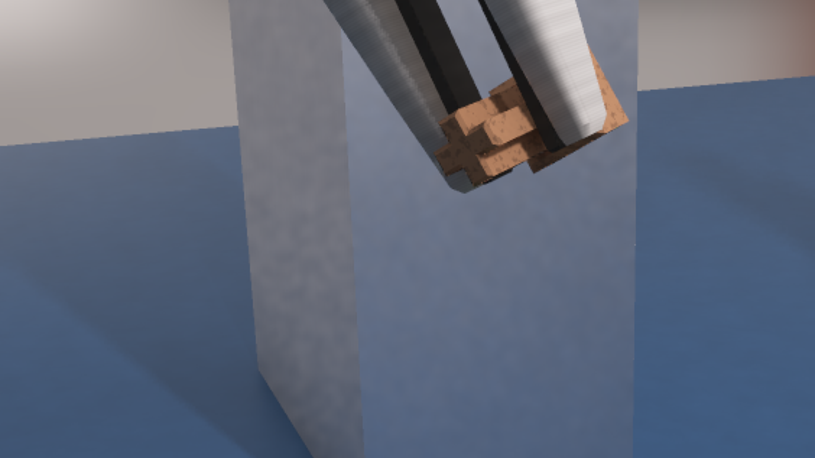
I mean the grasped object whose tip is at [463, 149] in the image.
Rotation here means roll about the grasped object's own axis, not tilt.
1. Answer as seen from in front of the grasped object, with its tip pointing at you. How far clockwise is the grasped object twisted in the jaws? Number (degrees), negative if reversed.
-4
